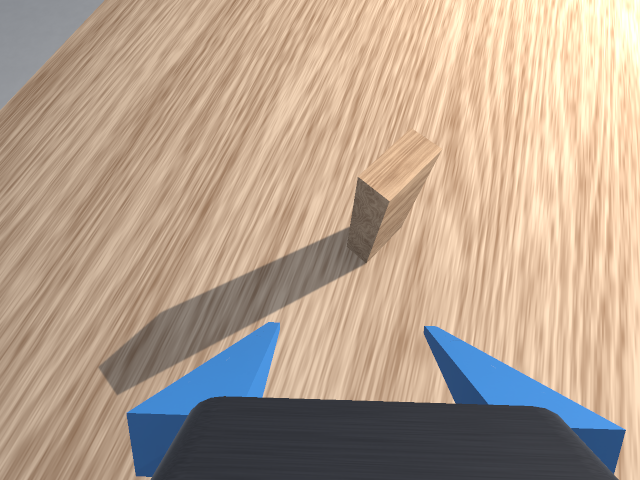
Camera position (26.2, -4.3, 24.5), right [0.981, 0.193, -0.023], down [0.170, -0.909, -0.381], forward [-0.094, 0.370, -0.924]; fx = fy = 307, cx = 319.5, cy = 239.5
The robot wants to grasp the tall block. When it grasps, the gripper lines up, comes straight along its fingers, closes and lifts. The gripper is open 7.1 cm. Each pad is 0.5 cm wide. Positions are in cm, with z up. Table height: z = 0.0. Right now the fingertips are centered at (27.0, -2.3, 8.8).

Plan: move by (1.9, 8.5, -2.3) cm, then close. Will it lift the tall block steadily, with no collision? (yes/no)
yes

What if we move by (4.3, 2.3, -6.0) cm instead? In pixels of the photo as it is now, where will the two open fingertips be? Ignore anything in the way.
(360, 314) and (464, 317)

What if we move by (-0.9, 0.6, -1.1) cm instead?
(269, 313) and (402, 316)
